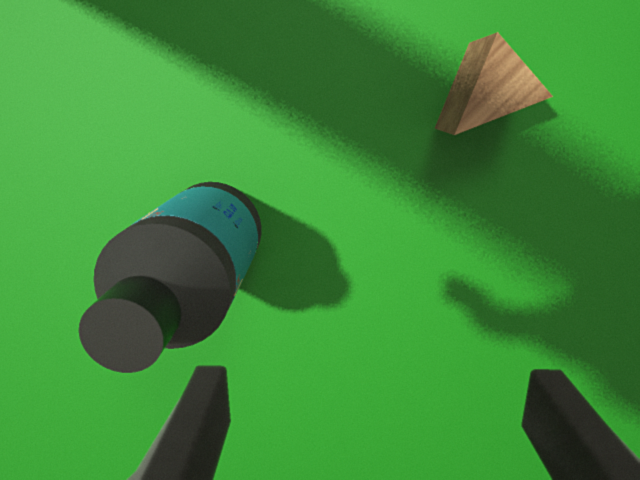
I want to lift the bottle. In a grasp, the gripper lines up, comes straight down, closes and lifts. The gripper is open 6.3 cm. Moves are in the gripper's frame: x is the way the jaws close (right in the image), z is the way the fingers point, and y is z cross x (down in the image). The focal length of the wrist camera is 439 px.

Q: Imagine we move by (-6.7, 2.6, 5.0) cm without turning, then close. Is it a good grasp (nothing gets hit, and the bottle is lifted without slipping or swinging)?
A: No

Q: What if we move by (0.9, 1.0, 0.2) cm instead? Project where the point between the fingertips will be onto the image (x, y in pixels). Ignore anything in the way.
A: (413, 427)

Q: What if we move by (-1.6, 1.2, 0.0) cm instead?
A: (301, 441)

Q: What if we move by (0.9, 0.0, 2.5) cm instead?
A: (398, 336)

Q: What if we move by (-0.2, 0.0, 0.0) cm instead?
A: (367, 396)
